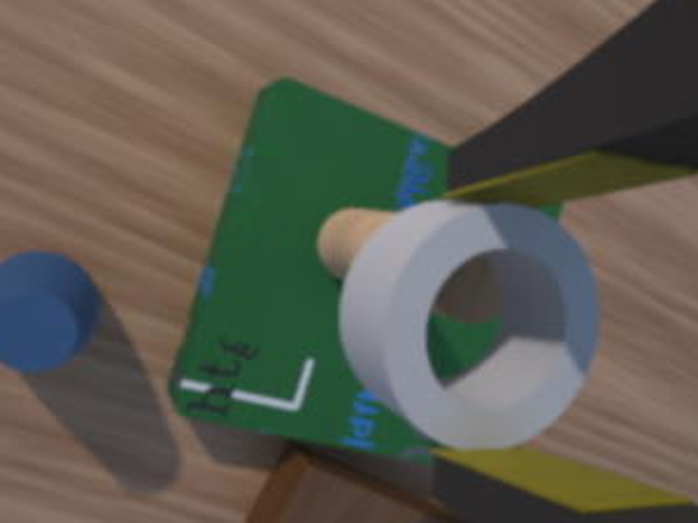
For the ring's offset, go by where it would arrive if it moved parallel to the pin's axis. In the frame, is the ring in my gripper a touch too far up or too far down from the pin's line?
down
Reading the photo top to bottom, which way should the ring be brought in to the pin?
Toward the top
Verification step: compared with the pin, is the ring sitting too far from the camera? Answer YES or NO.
NO
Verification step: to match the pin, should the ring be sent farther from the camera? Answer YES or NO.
YES
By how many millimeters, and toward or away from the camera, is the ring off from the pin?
7.1 mm toward the camera.
